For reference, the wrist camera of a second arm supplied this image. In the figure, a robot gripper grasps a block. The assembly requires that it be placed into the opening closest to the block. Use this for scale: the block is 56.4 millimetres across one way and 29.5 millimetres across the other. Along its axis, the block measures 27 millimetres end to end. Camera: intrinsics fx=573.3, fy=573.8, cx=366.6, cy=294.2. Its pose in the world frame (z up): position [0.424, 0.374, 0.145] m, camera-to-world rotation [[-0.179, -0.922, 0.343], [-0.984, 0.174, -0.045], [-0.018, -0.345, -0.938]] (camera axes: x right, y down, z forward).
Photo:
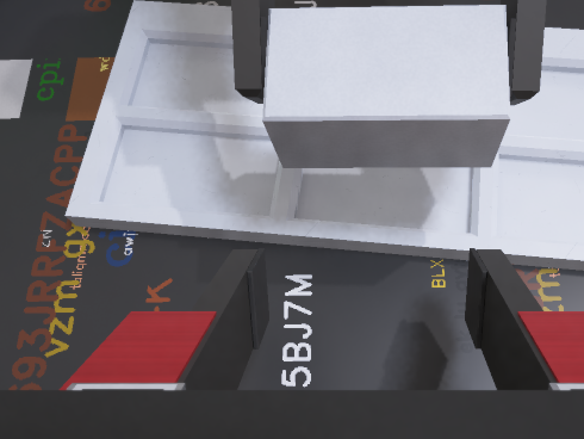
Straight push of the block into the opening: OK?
Not yet. Tilt the block's top 8 degrees away from the camera, pivoting on its bottom. Twist it 5 degrees clockwise, as seen from its top. Then slide it straight in.
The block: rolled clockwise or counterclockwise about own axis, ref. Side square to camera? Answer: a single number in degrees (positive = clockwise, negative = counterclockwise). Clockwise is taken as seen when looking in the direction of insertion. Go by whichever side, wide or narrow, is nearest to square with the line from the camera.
1
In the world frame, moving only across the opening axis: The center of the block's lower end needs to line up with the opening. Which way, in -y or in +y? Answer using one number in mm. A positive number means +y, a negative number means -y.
-0.2
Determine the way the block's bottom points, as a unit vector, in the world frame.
[0.14, -0.05, -0.99]
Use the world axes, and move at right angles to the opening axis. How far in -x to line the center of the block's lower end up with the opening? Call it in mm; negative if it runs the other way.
0.1
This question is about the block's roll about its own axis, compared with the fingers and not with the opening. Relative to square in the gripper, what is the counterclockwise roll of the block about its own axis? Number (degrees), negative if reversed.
0
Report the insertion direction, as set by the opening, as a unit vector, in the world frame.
[0.00, 0.00, -1.00]
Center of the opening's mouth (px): (386, 181)
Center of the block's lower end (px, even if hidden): (386, 119)
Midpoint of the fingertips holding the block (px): (385, 101)
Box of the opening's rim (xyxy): [293, 135, 475, 230]
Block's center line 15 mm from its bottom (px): (386, 89)
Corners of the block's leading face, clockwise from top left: (290, 74), (485, 72), (488, 165), (286, 166)
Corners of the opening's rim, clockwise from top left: (306, 135), (475, 148), (471, 230), (293, 215)
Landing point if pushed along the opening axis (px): (385, 181)
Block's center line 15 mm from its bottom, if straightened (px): (387, 81)
